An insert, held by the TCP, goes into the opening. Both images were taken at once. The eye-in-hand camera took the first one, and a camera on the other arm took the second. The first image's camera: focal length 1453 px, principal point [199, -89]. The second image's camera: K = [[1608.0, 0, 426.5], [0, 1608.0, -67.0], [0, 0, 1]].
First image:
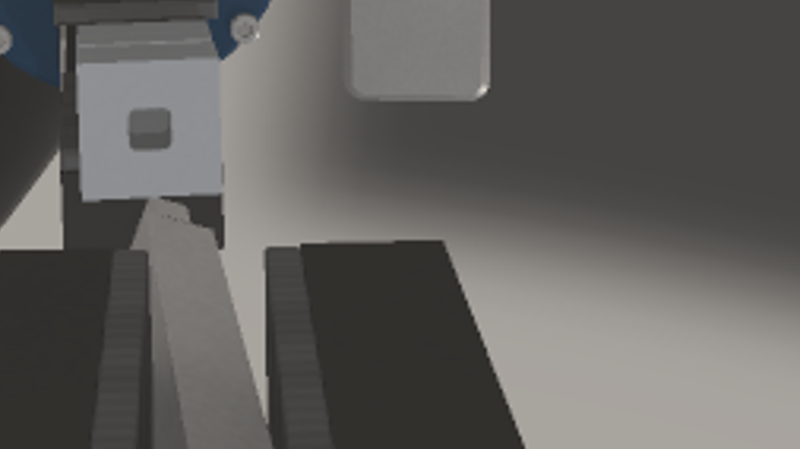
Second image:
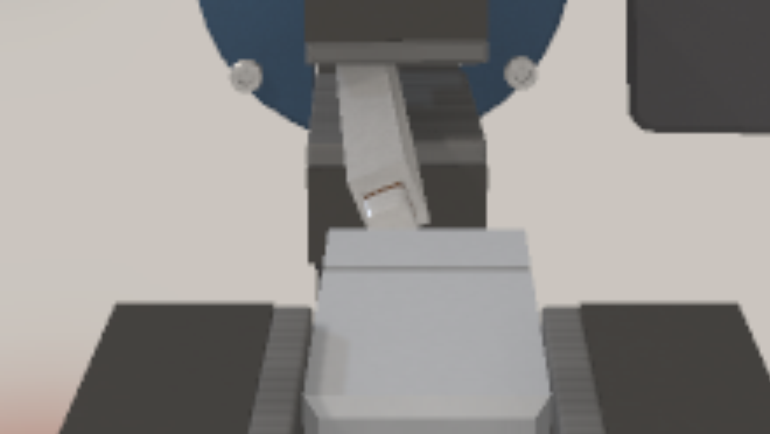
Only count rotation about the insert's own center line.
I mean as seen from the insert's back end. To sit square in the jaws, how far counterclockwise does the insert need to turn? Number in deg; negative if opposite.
21
